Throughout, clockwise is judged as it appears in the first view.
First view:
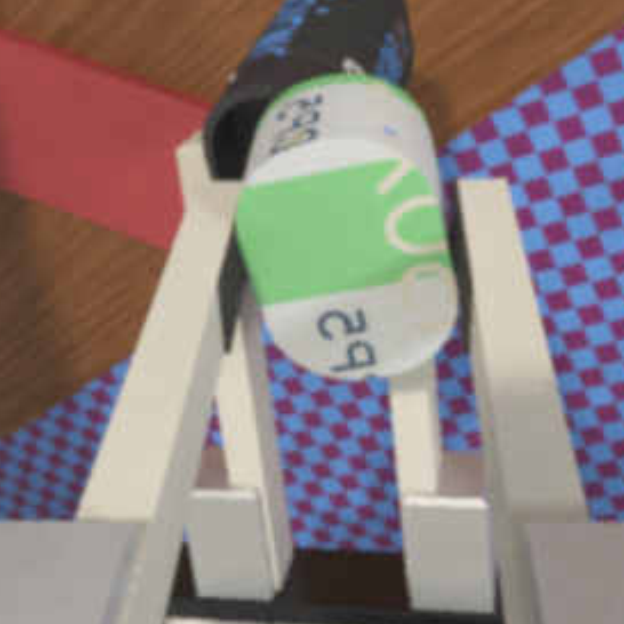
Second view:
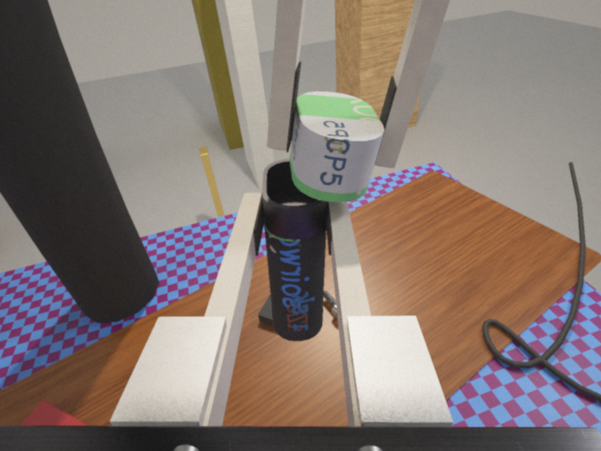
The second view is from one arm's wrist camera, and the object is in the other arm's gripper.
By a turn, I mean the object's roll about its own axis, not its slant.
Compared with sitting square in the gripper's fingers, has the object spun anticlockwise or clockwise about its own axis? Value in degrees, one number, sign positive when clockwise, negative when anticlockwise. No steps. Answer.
-12
